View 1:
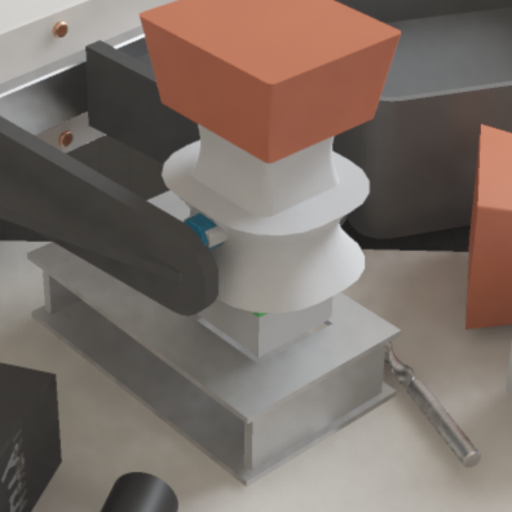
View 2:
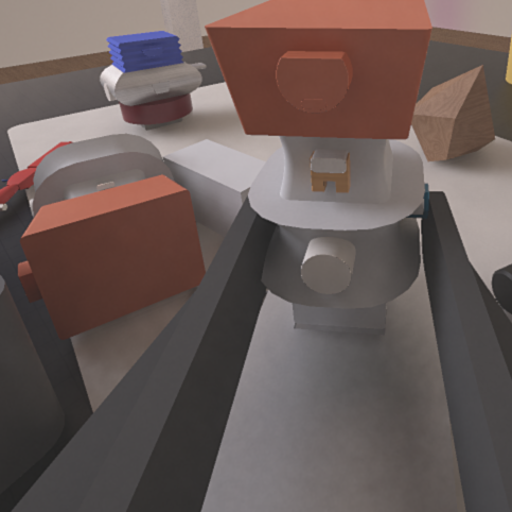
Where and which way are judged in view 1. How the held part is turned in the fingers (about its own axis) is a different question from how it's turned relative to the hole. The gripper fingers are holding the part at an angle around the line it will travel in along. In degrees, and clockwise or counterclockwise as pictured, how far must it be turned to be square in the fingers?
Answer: 5 degrees, counterclockwise
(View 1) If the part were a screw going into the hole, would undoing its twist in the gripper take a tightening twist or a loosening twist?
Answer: It would take a loosening twist of 5 degrees.
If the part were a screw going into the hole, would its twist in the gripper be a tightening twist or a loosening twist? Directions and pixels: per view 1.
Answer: It would be a tightening twist of 5 degrees.
